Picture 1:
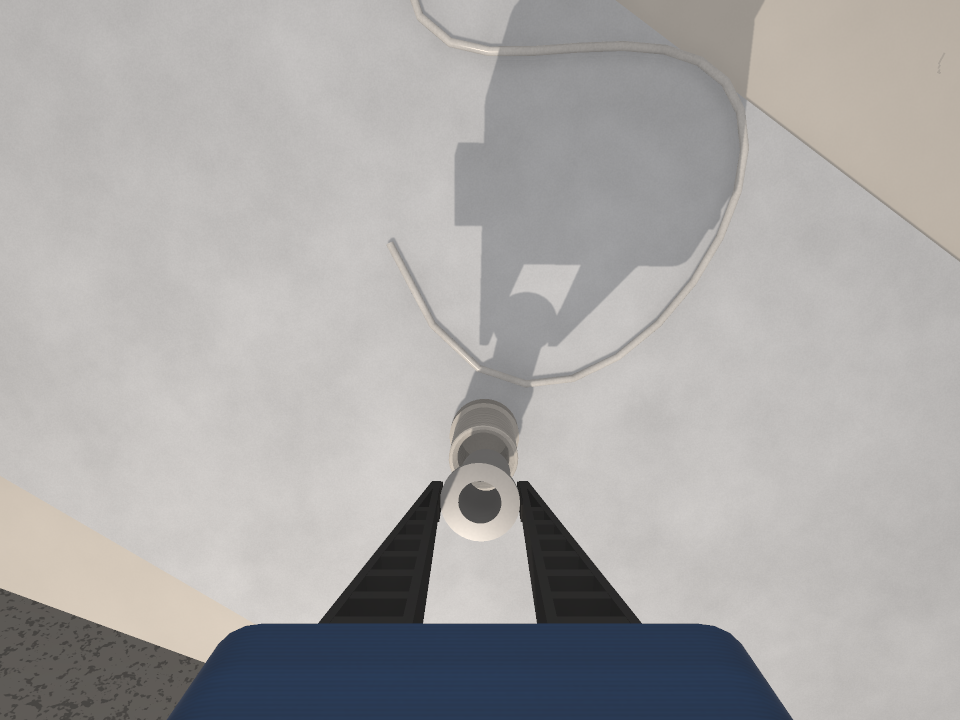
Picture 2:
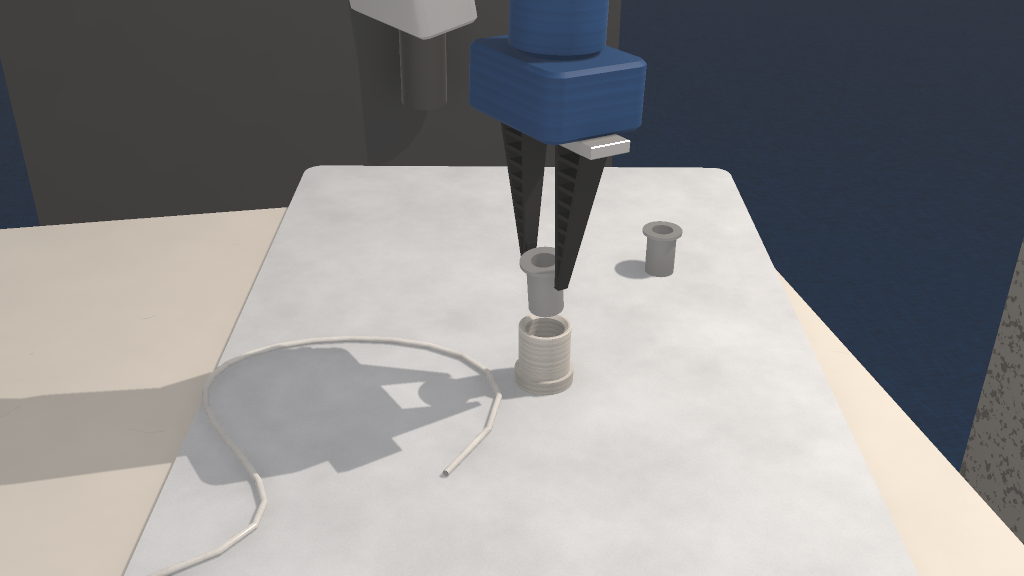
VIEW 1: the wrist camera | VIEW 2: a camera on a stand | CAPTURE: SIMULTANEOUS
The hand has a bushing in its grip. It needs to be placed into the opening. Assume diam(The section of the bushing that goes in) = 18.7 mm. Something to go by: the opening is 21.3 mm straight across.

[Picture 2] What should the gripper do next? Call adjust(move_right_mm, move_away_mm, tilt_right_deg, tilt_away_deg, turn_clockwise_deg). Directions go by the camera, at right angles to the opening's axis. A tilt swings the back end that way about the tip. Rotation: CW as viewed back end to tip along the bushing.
adjust(-0.4, -1.6, 3, 6, 0)
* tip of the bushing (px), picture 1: [485, 473]
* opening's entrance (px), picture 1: [483, 459]
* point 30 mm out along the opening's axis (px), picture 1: [482, 494]
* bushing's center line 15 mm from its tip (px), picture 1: [482, 486]
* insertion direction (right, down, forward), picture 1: [0.02, -0.17, 0.98]
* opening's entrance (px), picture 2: [545, 325]
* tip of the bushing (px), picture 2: [546, 306]
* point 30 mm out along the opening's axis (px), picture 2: [546, 275]
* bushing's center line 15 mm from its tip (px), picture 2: [545, 283]
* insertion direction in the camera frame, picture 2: [-0.01, 0.87, 0.49]
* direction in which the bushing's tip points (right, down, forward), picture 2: [0.06, 0.82, 0.58]
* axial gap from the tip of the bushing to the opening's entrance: 10.4 mm
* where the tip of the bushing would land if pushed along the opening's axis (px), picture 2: [545, 323]
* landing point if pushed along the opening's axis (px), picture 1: [485, 462]
